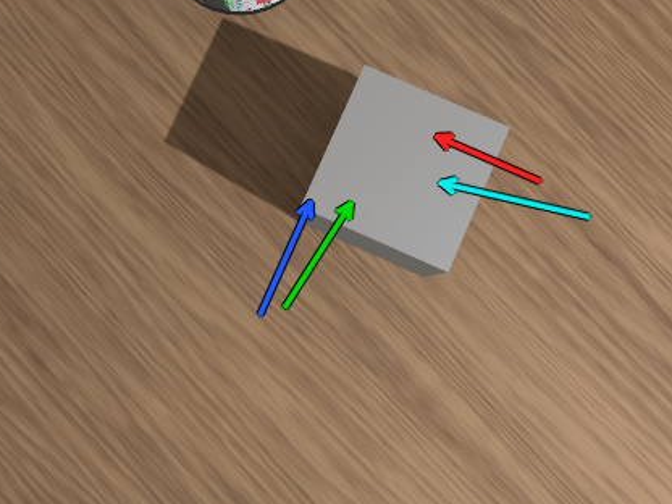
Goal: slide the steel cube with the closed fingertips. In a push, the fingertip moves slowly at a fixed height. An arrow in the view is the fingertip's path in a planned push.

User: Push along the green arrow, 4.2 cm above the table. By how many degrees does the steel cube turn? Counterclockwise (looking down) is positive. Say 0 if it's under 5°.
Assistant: -19
